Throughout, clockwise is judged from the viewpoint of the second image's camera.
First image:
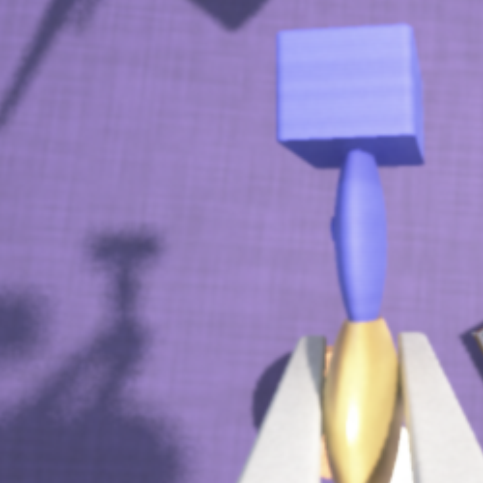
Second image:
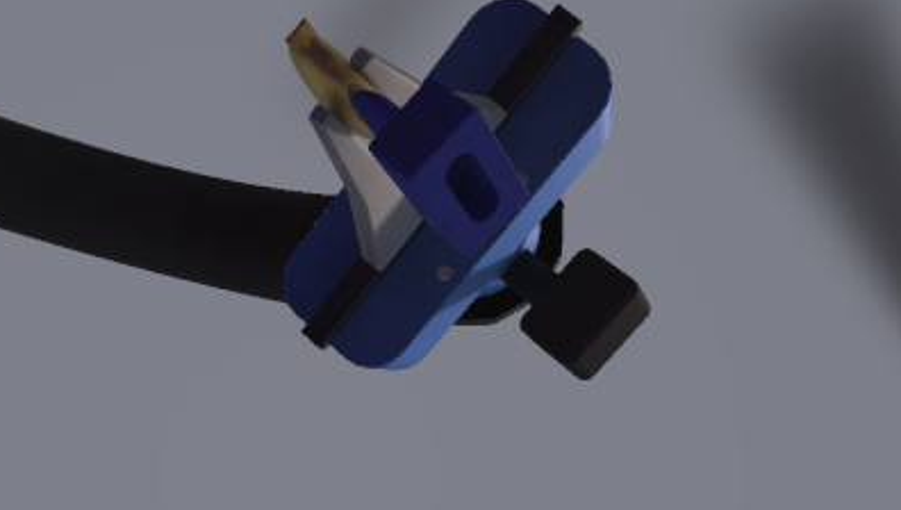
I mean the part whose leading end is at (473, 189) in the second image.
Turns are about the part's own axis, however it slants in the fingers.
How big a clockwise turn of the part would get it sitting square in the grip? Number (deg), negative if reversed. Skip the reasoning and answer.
-7
